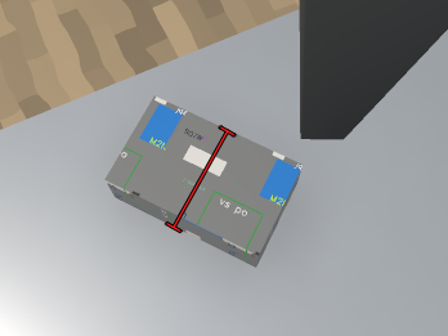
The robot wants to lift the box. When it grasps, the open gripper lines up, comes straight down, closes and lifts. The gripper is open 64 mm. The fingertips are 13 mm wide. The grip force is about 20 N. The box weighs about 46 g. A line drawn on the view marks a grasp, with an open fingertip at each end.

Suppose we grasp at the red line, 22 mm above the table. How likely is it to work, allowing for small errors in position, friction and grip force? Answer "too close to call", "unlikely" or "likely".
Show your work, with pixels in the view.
Open fingertips: [173, 227] and [227, 131]
Way in: clear.
The fingers overlap it by 13 mm from their tips.
Width at the pads: 55 mm
Once gripped, the pads press on it head-on.
Weight: about 46 g
Center of mass: [205, 181], 3 mm horizontally from the middle of where it's gripped
The pads can hold that.
Answer: likely
